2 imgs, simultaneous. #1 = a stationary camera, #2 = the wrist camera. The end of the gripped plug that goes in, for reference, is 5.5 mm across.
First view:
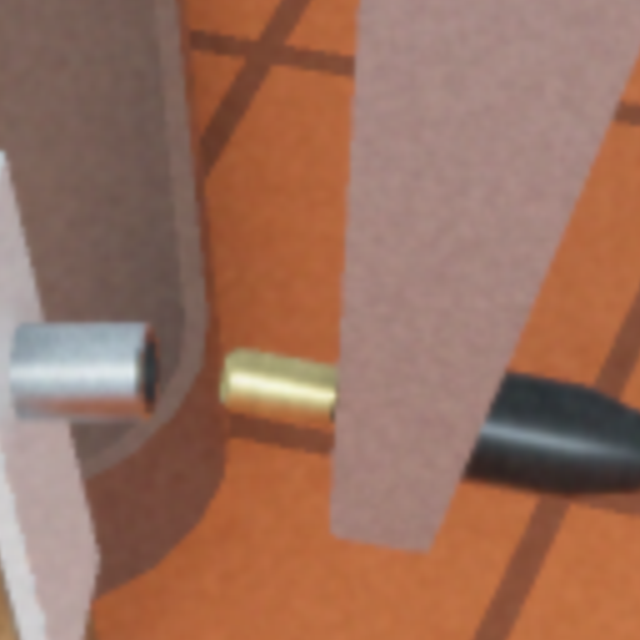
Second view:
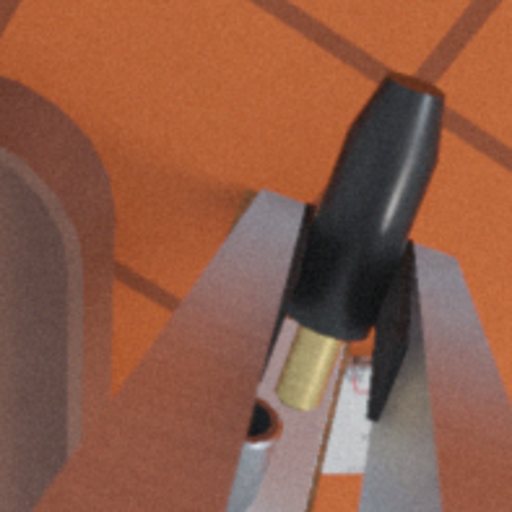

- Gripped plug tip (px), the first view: (222, 375)
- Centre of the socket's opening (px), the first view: (149, 371)
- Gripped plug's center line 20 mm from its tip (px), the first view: (439, 415)
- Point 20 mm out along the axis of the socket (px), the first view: (364, 369)
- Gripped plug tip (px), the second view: (294, 402)
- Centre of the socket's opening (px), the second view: (247, 417)
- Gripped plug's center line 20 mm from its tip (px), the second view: (354, 246)
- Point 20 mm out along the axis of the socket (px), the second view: (295, 292)
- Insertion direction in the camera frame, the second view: [-0.33, 0.80, 0.49]
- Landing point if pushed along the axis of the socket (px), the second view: (275, 450)
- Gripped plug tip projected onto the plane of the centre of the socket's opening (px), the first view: (136, 376)

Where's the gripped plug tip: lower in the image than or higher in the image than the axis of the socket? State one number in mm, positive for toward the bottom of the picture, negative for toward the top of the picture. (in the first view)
0.4

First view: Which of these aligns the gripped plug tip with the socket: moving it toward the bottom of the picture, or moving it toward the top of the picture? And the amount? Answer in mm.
0.4 mm up

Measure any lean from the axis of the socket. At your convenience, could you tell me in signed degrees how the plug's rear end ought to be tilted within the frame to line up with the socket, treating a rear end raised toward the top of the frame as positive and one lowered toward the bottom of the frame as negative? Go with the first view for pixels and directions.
+11°

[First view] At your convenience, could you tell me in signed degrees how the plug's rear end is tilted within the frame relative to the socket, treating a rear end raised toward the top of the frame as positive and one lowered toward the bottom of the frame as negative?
-11°

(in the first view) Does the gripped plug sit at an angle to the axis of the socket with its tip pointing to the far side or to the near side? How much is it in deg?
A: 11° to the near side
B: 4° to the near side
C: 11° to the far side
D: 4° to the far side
A

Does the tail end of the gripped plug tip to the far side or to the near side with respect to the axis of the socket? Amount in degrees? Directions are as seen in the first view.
11° to the far side

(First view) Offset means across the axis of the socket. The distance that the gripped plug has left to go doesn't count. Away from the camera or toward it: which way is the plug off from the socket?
toward
